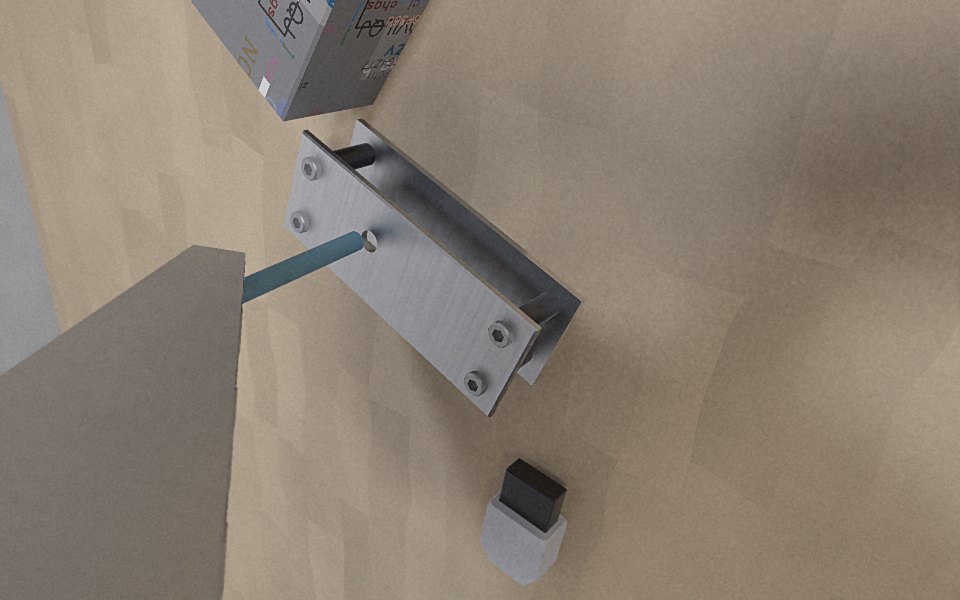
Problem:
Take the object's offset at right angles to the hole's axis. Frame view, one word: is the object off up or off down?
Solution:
up
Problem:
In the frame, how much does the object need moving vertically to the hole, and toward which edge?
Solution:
1 mm, toward the bottom edge
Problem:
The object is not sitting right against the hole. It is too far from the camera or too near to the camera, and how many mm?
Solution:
Too far from the camera, by 1 mm.
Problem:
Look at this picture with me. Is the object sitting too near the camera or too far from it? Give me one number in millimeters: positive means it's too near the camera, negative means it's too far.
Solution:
-1 mm
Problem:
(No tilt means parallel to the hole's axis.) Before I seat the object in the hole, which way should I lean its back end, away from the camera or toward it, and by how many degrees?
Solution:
Away from the camera, by 5 degrees.
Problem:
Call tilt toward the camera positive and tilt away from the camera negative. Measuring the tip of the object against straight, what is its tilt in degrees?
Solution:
-5°
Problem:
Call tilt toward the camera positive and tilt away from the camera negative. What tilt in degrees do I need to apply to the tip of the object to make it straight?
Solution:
+5°
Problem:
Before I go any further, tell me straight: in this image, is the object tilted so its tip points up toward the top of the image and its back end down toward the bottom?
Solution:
Yes
